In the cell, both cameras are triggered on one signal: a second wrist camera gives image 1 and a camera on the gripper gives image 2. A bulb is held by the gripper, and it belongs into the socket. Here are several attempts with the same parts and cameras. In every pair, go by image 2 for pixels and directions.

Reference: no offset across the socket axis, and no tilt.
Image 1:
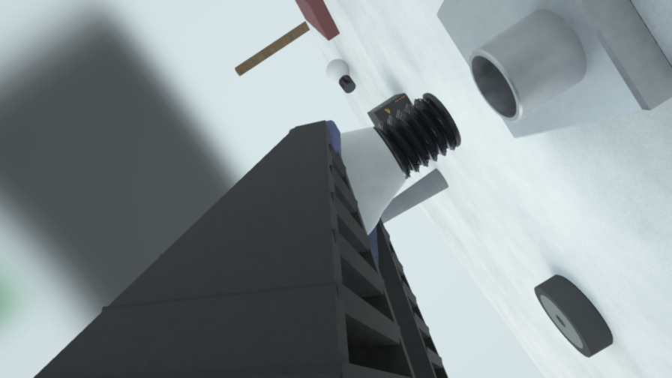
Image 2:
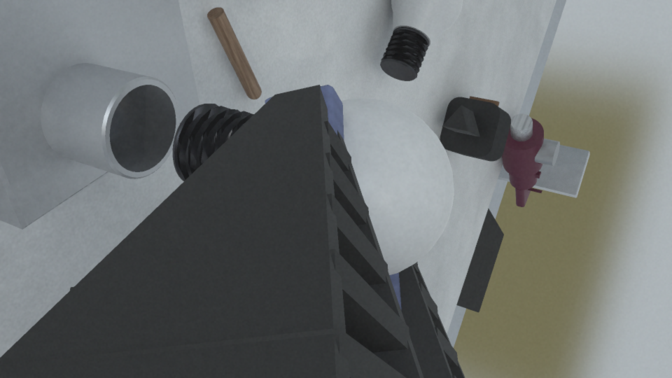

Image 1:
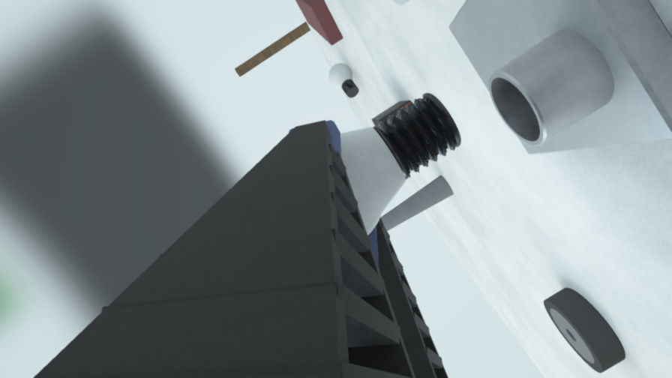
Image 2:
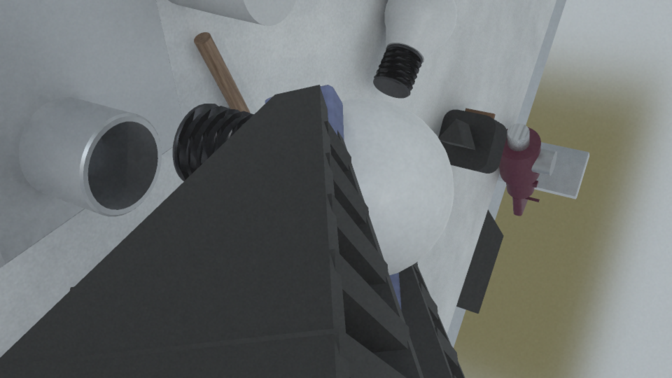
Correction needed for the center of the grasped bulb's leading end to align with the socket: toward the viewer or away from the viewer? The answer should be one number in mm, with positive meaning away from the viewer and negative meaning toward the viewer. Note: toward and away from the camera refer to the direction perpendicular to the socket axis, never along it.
-2.2
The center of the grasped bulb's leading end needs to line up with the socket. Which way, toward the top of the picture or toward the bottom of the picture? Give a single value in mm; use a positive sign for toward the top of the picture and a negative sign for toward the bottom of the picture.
-6.9
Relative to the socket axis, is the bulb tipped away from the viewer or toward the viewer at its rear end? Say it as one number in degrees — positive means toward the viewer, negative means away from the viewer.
0
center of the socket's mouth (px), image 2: [125, 166]
